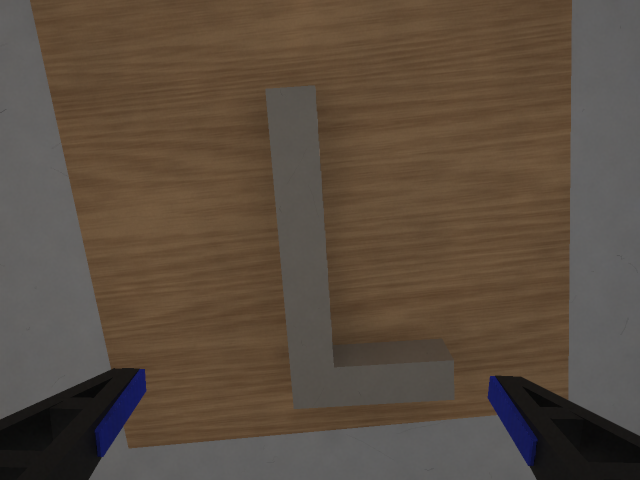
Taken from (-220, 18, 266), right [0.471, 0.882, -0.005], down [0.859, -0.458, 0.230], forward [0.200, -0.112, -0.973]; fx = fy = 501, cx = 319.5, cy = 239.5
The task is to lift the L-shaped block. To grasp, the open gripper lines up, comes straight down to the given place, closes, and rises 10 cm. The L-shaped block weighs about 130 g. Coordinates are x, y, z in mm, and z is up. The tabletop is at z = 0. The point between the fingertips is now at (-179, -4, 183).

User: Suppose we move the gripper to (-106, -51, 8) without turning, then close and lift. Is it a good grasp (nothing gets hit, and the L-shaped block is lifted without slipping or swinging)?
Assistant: No
